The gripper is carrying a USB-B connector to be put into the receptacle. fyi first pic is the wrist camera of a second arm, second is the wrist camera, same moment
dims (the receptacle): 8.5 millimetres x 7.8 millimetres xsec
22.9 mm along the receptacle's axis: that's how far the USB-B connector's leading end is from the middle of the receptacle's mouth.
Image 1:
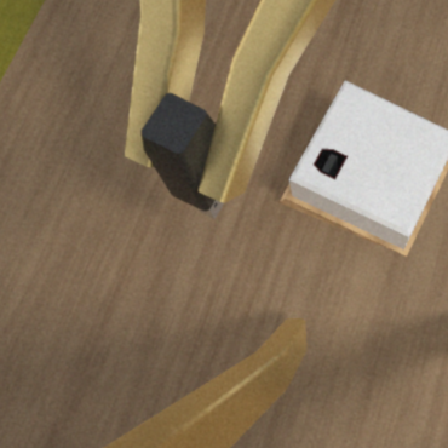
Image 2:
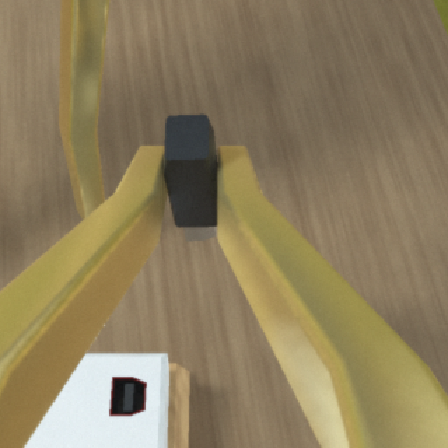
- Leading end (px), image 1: (209, 201)
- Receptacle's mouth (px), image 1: (329, 162)
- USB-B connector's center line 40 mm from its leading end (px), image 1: (175, 126)
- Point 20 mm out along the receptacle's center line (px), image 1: (328, 131)
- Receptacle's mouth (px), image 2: (128, 396)
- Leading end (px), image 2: (201, 226)
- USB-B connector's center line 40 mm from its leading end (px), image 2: (187, 140)
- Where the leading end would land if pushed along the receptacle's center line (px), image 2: (202, 264)
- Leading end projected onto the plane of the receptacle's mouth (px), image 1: (226, 229)

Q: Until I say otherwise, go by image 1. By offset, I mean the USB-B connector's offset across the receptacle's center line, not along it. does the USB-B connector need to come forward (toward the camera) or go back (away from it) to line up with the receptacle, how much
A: back, 14.3 mm

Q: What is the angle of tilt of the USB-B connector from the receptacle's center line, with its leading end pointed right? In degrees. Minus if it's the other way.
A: -3

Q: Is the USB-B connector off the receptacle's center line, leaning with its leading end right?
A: No

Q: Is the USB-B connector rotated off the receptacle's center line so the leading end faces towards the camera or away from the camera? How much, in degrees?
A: Away, 1°

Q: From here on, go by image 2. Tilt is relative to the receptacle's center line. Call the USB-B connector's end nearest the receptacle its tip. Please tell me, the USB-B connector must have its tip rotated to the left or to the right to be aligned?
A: To the left.
